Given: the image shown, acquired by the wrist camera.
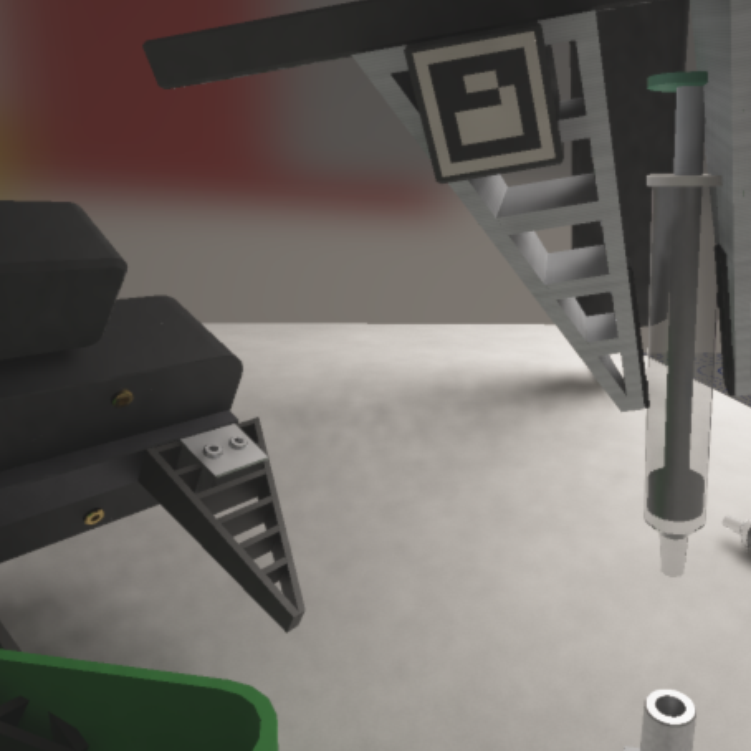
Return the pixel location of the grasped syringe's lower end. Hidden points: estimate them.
[672, 570]
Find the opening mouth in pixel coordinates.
[670, 706]
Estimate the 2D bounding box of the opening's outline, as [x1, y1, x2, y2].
[654, 695, 686, 717]
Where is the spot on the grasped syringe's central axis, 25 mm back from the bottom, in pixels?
[677, 452]
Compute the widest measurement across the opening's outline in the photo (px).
33
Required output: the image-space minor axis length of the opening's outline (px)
22
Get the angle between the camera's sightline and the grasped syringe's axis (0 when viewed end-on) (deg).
57
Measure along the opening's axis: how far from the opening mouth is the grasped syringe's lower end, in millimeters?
24.7 mm
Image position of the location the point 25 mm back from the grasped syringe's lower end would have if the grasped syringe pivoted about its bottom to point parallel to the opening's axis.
[684, 448]
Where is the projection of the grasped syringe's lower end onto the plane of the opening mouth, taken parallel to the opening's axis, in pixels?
[661, 681]
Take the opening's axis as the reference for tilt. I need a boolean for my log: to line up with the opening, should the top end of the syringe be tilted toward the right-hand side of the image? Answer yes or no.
yes
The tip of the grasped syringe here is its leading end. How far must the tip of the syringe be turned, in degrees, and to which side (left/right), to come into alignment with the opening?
3 degrees, left
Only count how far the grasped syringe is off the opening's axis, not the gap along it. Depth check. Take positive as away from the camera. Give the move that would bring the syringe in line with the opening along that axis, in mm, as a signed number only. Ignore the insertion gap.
-6.5
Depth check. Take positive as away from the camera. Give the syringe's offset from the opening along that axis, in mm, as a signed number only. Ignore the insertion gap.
+6.5
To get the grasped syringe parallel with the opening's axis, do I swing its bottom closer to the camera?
yes
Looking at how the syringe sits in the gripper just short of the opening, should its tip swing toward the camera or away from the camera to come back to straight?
Its tip should swing 5° toward the camera.
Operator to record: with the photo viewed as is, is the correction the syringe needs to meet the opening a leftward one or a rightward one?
Rightward
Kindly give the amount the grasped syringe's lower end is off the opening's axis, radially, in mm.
6.9
